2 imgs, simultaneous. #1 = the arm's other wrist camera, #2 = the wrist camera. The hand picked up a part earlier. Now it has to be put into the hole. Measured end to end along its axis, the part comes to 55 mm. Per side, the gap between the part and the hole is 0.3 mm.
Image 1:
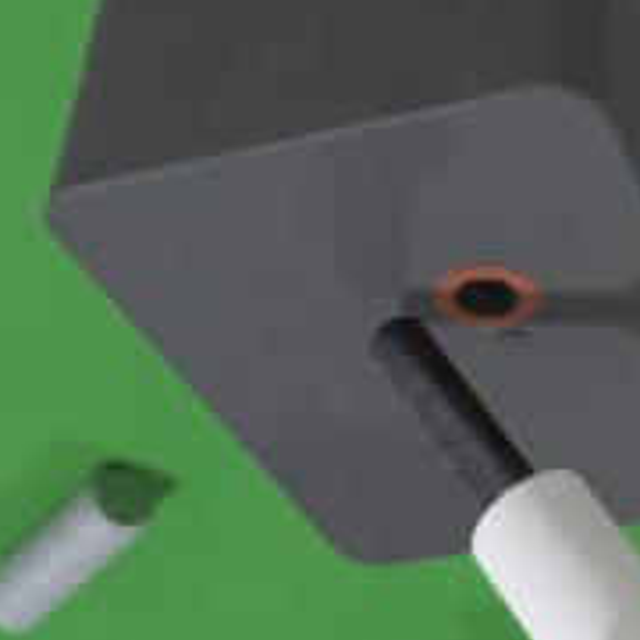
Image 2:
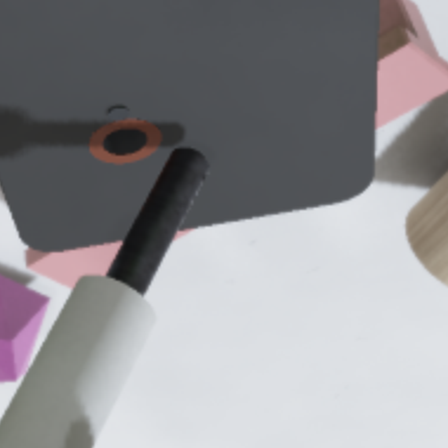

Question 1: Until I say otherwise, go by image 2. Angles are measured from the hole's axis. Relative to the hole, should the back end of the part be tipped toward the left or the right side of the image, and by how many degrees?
Toward the right side, 33 degrees
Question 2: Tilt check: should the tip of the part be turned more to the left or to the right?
left
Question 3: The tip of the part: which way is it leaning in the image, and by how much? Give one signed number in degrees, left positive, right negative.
-33°
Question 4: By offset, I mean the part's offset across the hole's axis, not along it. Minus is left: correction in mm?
-6.1 mm
